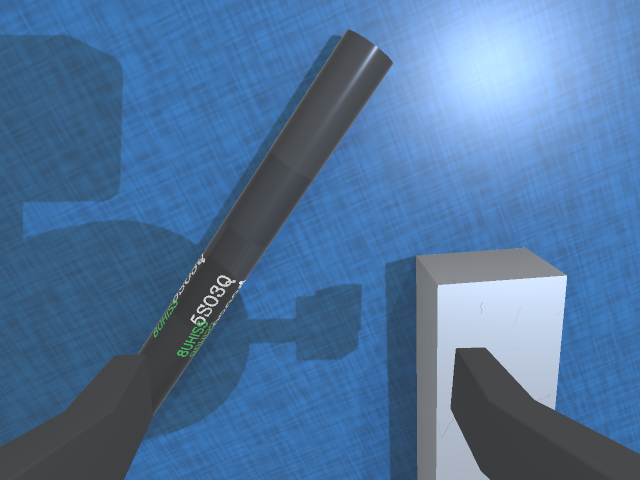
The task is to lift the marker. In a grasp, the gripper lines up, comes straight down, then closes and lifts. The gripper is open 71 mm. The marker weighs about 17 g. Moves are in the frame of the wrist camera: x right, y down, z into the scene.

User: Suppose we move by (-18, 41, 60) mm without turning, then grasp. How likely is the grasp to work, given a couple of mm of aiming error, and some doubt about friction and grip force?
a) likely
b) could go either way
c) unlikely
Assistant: c

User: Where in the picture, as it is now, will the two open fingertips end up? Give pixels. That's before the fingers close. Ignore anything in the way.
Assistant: (159, 449) and (357, 443)

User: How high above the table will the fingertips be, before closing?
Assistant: 9 mm
